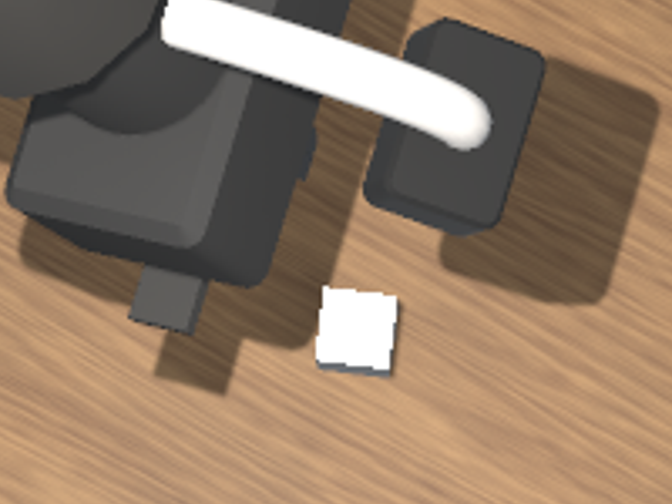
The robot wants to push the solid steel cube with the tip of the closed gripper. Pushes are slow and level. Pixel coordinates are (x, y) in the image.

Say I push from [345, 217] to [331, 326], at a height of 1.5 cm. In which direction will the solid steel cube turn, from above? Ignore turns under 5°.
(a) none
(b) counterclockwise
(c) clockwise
b
